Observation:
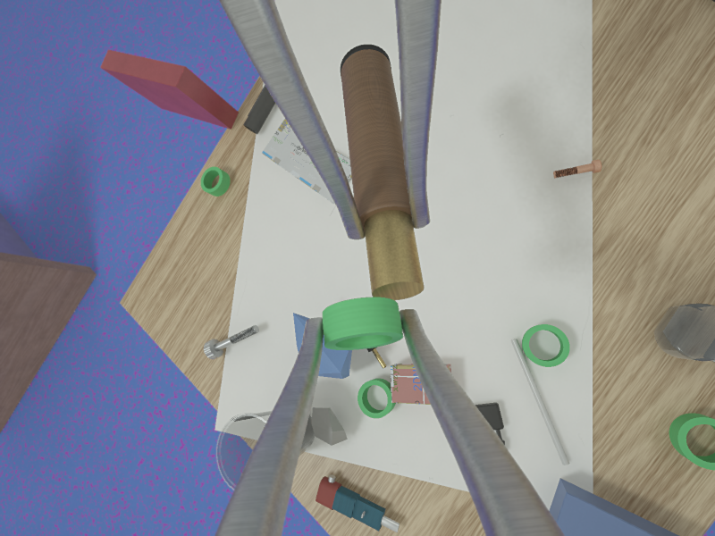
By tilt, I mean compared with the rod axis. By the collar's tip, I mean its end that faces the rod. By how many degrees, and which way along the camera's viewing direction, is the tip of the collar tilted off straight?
2° toward the camera
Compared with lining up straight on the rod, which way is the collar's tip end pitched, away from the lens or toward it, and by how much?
Toward the lens, 2°
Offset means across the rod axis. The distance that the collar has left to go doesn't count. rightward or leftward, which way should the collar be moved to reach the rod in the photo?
rightward
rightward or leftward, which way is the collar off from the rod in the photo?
leftward
